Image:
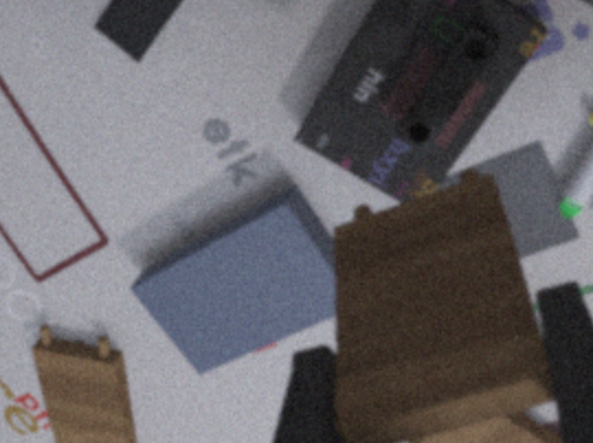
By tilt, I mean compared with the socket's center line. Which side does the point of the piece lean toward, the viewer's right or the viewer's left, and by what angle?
The viewer's left, 13°
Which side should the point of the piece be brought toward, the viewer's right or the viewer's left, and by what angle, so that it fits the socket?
The viewer's right, 13°
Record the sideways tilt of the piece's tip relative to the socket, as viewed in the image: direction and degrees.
Left, 13°
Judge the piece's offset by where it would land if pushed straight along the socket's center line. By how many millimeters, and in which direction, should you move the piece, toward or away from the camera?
19 mm toward the camera
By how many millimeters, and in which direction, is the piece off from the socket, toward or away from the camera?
19 mm away from the camera
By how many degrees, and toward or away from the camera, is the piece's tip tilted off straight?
9 degrees, toward the camera.
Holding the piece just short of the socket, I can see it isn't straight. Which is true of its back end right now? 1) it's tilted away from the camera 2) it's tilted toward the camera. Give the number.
1
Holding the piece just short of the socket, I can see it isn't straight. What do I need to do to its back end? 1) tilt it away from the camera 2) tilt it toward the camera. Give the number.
2
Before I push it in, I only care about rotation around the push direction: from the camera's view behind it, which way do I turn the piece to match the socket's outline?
Counterclockwise
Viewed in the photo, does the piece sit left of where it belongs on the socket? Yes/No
Yes
